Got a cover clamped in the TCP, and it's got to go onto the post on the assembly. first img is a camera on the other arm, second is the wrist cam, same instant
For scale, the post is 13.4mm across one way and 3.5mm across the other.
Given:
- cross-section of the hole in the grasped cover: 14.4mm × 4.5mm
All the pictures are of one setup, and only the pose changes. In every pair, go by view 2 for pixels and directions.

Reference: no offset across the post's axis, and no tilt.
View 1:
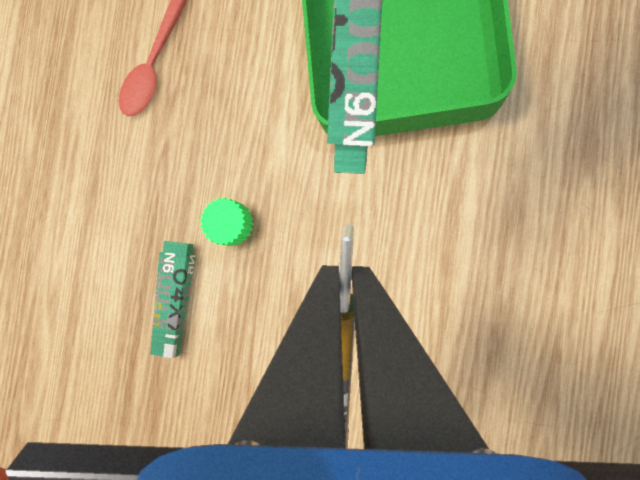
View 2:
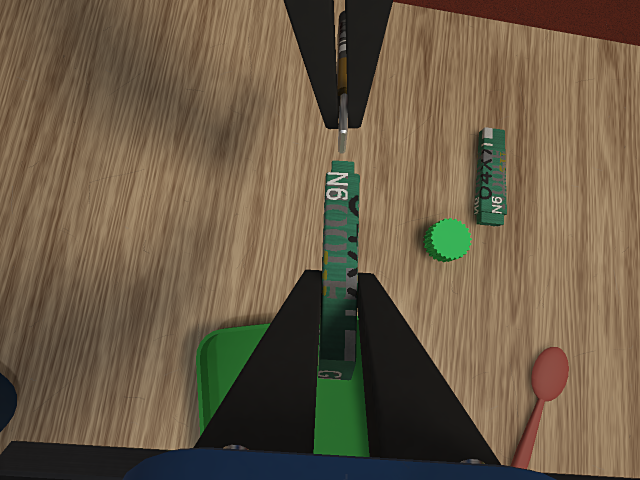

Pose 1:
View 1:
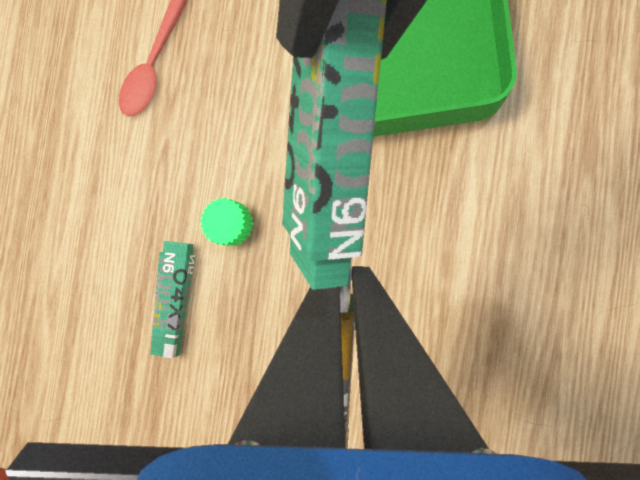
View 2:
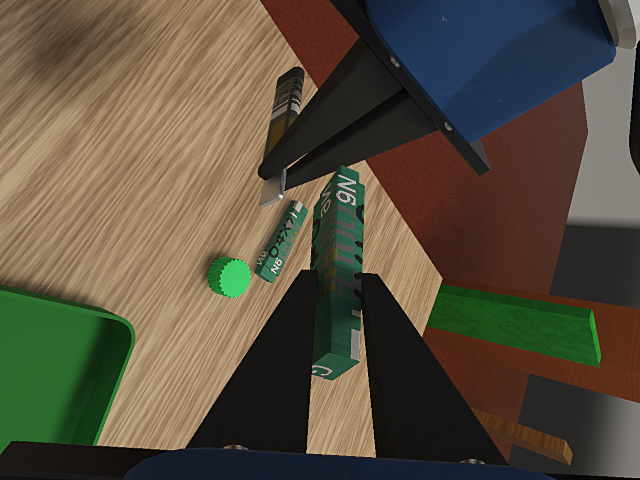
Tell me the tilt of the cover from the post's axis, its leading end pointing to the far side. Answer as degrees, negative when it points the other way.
3
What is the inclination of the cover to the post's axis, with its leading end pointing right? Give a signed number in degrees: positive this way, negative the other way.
1
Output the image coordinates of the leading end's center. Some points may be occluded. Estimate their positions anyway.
(339, 183)
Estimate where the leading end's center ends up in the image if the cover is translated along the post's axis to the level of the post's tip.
(339, 179)
